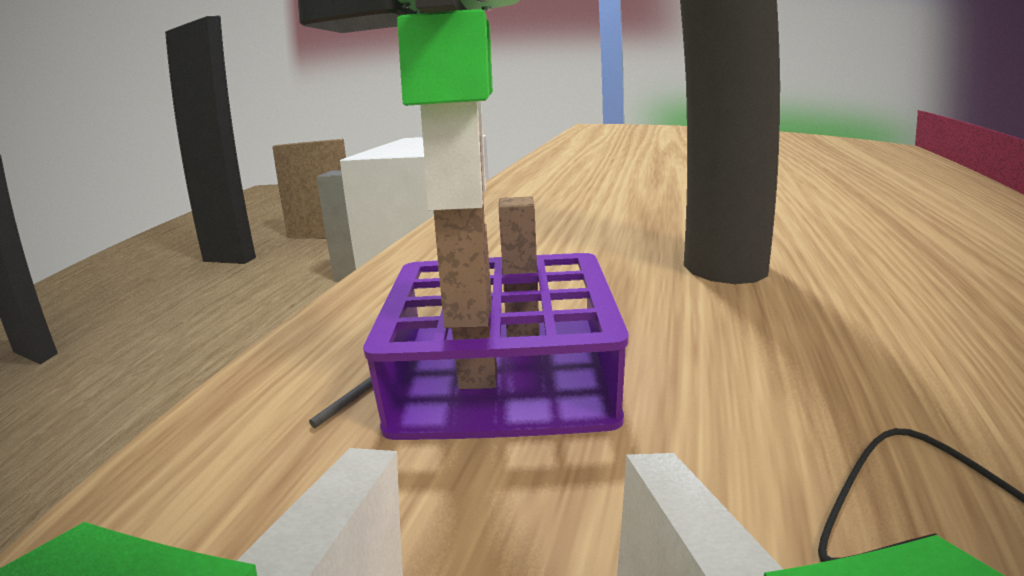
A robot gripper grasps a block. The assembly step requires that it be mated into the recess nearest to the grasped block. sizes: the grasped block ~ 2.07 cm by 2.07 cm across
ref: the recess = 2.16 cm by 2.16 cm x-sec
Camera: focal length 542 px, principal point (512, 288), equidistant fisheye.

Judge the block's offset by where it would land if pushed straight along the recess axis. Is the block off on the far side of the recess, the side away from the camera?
Yes
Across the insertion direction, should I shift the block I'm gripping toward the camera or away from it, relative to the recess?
I should shift it toward the camera.
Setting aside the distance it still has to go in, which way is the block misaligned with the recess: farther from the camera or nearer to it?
Farther
